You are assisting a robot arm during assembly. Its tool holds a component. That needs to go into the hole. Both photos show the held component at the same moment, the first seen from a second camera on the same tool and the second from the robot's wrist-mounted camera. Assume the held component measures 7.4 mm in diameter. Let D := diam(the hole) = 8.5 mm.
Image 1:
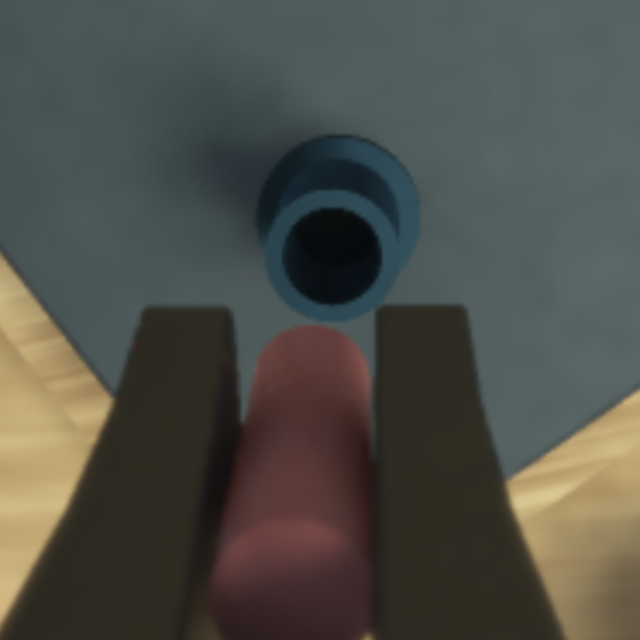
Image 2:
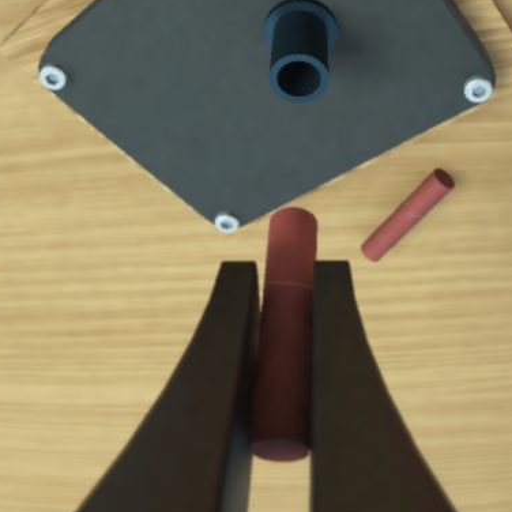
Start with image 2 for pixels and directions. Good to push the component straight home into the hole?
Yes. It's lined up and straight, so slide it straight in.
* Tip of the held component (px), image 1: (311, 381)
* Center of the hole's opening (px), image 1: (332, 256)
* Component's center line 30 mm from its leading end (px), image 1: (297, 544)
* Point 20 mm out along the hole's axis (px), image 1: (322, 312)
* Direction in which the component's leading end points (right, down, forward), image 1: [-0.01, -0.21, 0.98]
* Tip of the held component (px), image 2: (293, 223)
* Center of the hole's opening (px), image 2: (298, 79)
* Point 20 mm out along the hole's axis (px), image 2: (296, 146)
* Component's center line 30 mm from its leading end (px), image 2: (282, 401)
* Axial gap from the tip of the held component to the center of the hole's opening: 38.1 mm
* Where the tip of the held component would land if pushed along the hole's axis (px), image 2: (298, 78)
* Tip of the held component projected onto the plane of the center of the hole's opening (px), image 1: (332, 257)
